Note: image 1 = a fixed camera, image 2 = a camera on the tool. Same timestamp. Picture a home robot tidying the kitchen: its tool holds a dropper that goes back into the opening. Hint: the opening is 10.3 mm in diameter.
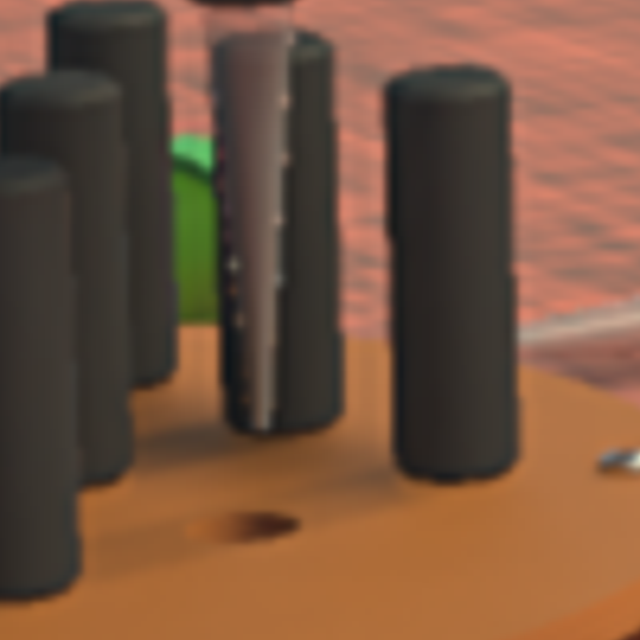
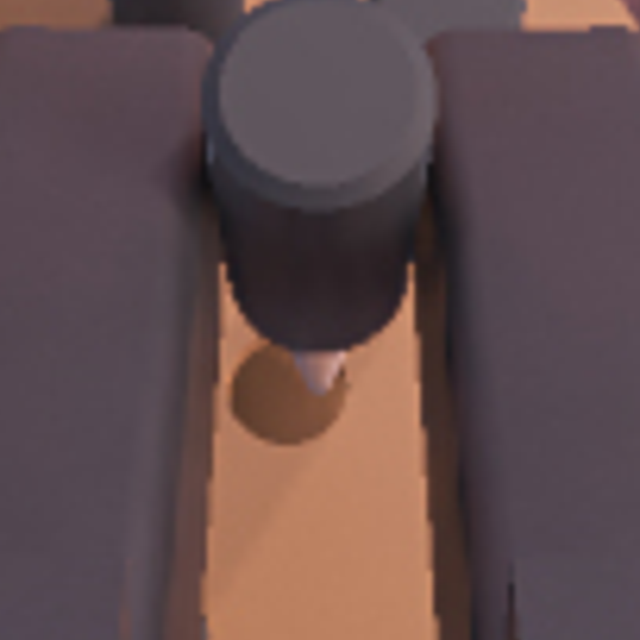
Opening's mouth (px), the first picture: [242, 527]
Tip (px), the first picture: [260, 427]
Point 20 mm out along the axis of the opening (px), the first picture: [235, 311]
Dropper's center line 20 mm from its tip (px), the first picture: [253, 209]
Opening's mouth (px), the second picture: [286, 387]
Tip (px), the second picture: [318, 385]
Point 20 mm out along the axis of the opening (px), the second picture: [283, 339]
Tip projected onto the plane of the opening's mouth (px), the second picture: [318, 407]
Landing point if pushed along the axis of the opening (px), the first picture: [263, 534]
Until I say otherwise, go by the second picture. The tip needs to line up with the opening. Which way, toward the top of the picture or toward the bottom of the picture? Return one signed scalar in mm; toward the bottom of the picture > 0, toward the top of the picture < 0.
-2
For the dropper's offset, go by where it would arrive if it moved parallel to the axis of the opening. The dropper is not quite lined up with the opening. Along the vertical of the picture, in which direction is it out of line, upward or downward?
Downward
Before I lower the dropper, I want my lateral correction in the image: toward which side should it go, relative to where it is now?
The left.
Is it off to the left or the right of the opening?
right
